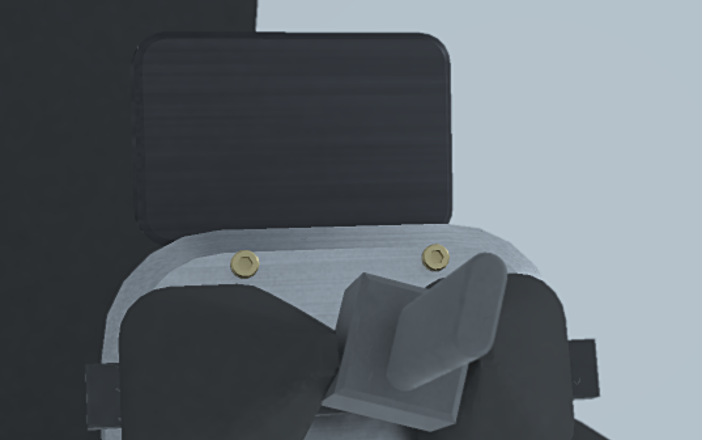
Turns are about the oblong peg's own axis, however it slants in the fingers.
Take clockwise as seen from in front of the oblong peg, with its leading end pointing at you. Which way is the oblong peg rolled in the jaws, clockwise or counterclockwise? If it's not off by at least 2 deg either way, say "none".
Clockwise
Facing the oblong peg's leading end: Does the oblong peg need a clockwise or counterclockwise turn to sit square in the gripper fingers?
Counterclockwise
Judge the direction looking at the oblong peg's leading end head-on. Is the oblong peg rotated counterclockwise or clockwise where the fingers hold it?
Clockwise
